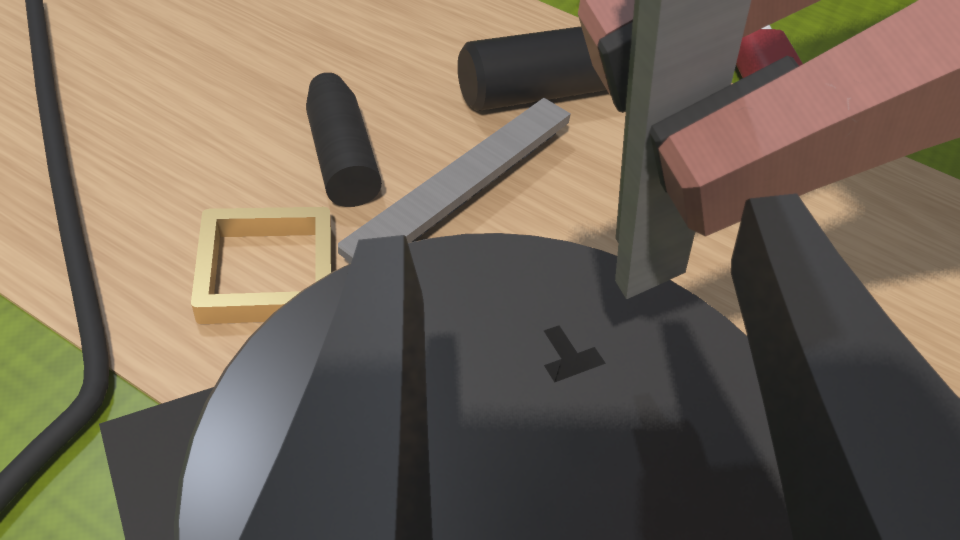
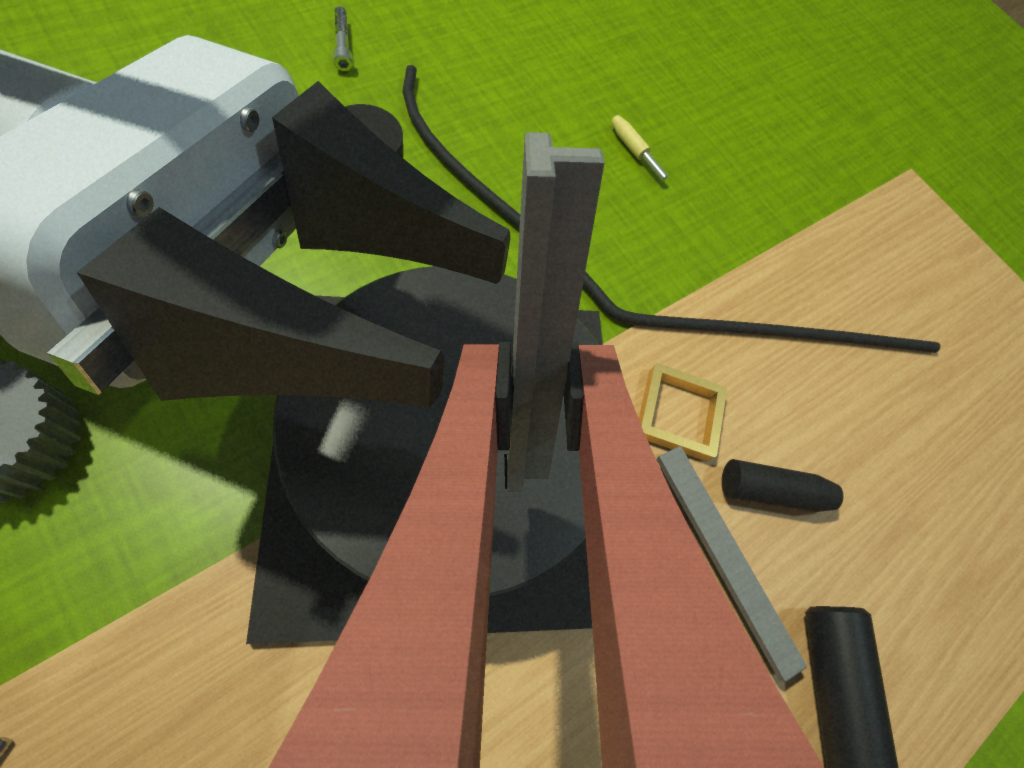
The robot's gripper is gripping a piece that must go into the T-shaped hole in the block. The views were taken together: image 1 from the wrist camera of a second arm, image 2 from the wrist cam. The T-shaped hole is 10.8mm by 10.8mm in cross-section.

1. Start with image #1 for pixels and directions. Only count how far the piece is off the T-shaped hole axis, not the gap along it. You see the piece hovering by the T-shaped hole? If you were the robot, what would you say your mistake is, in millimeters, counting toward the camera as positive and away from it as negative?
-3 mm

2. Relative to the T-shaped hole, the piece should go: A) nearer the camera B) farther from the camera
A

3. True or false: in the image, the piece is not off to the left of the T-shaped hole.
True

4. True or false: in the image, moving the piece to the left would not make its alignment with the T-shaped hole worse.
True

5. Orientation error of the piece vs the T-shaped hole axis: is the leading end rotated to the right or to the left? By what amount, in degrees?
Right, 6 deg

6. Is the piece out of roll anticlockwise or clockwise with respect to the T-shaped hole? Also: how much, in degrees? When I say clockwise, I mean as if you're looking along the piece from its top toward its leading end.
Clockwise, 2 deg

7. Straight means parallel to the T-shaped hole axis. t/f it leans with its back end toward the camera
true

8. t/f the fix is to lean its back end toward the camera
false
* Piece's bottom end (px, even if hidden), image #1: (639, 261)
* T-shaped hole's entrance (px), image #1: (565, 349)
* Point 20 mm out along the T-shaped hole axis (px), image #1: (587, 279)
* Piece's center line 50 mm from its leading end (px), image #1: (669, 39)
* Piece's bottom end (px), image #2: (527, 474)
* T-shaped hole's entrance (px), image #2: (522, 471)
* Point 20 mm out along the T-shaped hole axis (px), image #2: (534, 453)
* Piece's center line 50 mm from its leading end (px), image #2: (542, 343)
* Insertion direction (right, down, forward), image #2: [-0.17, 0.38, 0.91]
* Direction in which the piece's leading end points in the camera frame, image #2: [-0.05, 0.62, 0.79]
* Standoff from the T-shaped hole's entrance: 25 mm
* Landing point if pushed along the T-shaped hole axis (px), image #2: (512, 494)
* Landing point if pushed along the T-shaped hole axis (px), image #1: (606, 351)

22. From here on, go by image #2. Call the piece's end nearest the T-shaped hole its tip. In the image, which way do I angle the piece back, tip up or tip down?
Tip up
